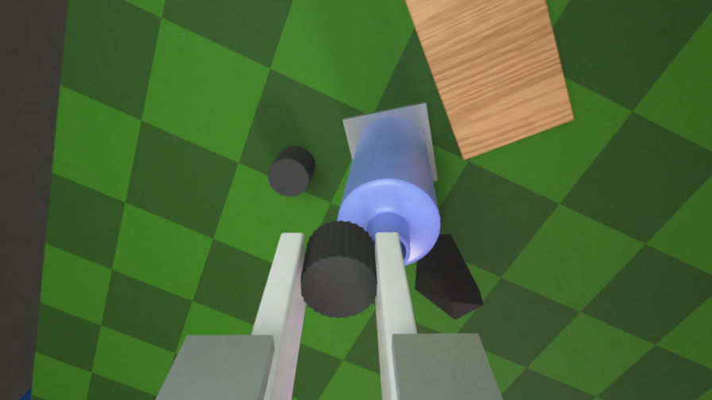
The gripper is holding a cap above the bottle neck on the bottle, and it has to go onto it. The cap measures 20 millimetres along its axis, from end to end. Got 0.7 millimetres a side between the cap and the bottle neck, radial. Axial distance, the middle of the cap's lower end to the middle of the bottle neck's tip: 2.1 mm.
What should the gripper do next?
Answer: Swing the cap's rear end 6° left, pivoting on its leading end. Move the cap 15.1 mm right. Then slide it straight on.

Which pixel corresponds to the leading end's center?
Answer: (340, 250)

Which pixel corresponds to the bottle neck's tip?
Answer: (387, 252)

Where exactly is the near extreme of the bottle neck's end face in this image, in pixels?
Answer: (390, 232)

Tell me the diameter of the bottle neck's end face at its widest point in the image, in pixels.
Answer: 46 px

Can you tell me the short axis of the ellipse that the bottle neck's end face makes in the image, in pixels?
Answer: 38 px

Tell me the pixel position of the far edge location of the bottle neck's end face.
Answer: (384, 270)

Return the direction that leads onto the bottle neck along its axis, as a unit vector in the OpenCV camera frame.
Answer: [0.09, -0.45, 0.89]

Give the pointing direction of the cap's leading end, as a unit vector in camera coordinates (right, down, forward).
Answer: [-0.01, -0.45, 0.90]

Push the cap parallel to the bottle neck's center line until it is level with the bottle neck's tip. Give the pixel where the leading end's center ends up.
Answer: (341, 246)

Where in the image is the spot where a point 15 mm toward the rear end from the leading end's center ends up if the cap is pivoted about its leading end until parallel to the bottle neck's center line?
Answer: (334, 278)
